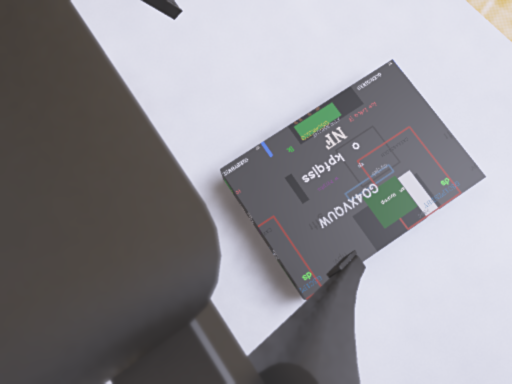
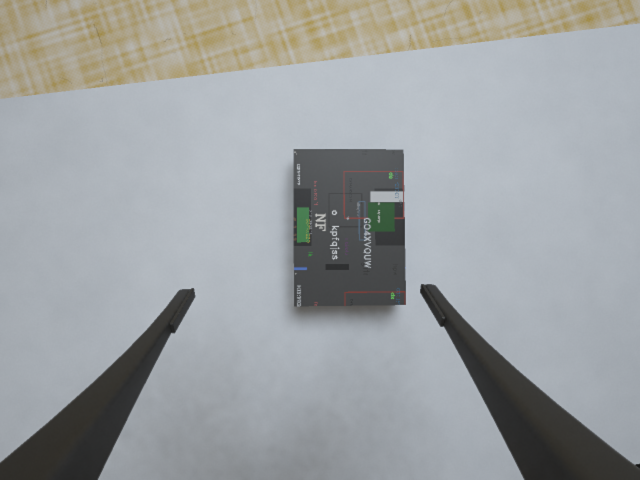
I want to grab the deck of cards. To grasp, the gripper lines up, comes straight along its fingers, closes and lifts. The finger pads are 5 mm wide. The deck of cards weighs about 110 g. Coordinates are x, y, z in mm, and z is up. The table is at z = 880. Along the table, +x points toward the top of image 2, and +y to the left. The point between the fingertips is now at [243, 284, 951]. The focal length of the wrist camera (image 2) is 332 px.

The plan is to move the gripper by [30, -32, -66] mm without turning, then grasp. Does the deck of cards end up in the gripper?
Yes.

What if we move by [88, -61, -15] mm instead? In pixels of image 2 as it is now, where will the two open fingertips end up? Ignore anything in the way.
[326, 118] and [522, 117]

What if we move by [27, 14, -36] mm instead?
[192, 237] and [375, 234]

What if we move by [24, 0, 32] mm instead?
[165, 237] and [448, 233]

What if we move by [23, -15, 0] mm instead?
[229, 242] and [451, 239]

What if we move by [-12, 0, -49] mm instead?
[222, 301] and [393, 298]

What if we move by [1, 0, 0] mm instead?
[195, 289] and [420, 285]

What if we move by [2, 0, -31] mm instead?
[214, 282] and [401, 278]

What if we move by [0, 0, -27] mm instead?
[211, 286] and [402, 282]
